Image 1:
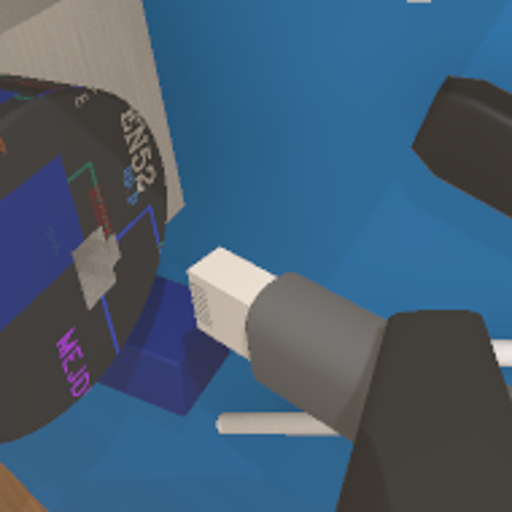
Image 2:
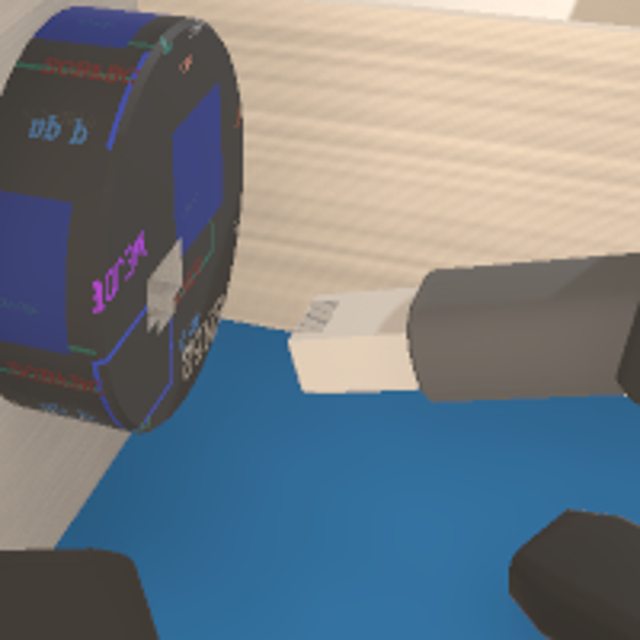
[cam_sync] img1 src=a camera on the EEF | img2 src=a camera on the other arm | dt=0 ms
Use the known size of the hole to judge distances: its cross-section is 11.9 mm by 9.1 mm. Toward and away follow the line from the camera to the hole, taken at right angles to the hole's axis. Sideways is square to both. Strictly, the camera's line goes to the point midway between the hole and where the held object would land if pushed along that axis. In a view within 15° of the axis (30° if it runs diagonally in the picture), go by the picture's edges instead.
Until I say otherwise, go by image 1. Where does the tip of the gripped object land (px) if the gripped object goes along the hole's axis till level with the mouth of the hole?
[110, 262]

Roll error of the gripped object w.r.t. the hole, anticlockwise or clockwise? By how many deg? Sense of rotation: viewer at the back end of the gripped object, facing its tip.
clockwise, 1.6°

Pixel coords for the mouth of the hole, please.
[95, 267]

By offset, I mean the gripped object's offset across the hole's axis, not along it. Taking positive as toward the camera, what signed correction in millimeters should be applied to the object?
+3.5 mm

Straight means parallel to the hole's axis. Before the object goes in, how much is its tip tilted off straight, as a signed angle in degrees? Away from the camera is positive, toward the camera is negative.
+10.8°

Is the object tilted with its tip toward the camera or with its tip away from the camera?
It's tilted 10.8° with its tip away from the camera.

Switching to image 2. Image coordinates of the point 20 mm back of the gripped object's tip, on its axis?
[472, 332]

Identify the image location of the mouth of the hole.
[165, 283]

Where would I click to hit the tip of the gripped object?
[307, 342]

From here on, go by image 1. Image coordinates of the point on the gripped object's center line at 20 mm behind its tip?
[300, 340]

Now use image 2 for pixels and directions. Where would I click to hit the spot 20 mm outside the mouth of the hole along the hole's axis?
[320, 312]

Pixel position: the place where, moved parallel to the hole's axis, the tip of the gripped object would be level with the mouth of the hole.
[161, 313]

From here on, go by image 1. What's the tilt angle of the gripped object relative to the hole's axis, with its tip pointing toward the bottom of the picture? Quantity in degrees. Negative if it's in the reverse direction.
-11.7

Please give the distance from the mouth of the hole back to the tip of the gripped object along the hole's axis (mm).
18.9 mm

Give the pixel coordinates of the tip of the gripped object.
[207, 286]

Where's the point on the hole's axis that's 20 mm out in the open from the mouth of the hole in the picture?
[200, 294]

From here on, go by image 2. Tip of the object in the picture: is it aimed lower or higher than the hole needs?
lower

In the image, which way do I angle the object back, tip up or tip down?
Tip up
